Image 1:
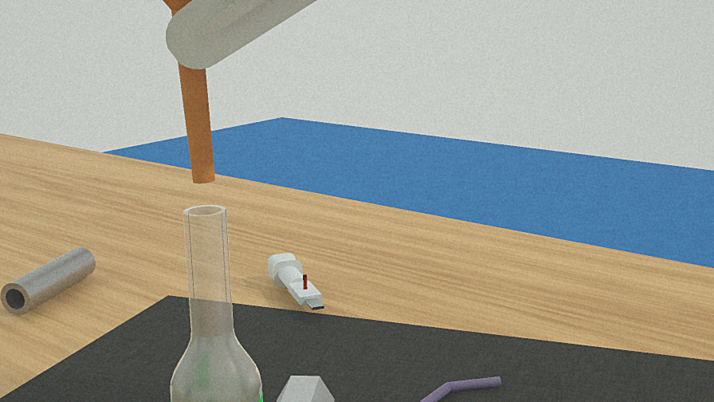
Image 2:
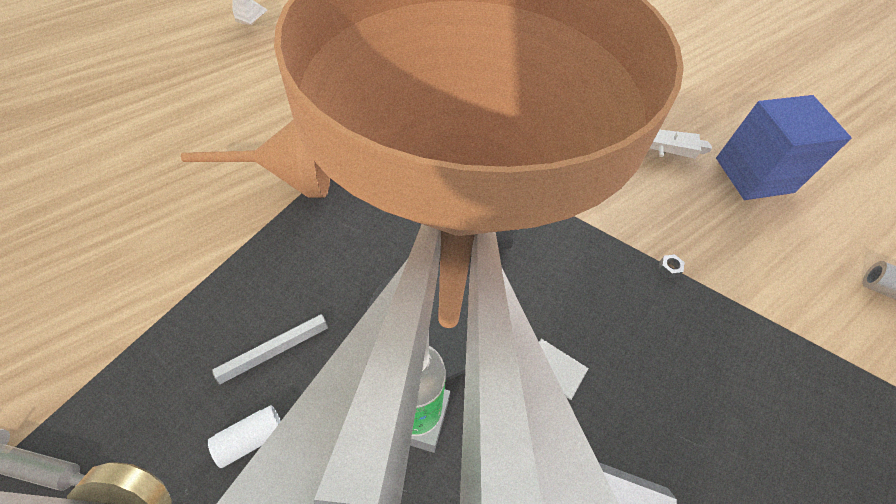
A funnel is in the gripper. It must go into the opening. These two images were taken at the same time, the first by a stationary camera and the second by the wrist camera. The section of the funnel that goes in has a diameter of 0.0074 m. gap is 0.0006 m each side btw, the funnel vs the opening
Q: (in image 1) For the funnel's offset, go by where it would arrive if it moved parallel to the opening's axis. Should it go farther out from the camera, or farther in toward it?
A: Farther in toward the camera, 11.2 mm.
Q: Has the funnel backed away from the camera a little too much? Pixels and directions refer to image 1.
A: Yes
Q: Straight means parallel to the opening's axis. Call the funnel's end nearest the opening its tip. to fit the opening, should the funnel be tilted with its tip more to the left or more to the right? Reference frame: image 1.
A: left
